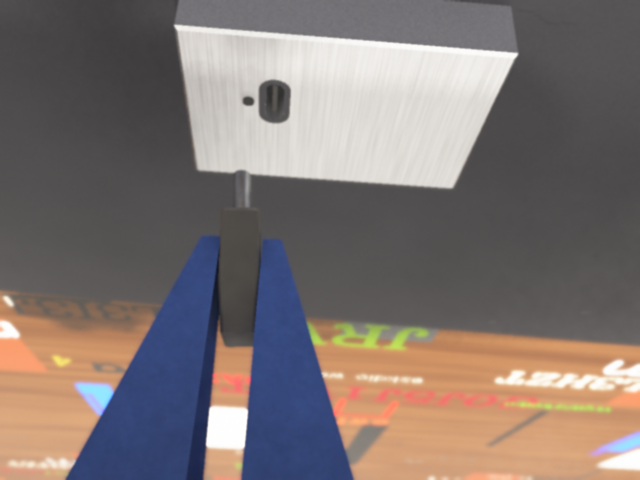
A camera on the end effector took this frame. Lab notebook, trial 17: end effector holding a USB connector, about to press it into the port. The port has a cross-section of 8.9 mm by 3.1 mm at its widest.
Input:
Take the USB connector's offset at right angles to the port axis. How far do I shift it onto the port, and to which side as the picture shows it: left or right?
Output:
3.9 mm to the right

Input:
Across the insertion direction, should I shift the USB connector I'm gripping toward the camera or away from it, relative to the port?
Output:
I should shift it toward the camera.

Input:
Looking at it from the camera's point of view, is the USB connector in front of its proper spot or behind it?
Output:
behind

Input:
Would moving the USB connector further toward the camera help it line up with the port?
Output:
Yes

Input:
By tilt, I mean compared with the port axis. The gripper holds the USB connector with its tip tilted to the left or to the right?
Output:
The tip is tilted to the left.

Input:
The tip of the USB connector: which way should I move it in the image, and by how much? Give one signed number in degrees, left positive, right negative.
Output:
-4.2°

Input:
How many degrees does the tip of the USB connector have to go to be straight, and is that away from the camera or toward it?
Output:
7.7°, away from the camera

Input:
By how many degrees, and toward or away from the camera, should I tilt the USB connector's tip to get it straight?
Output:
7.7 degrees, away from the camera.
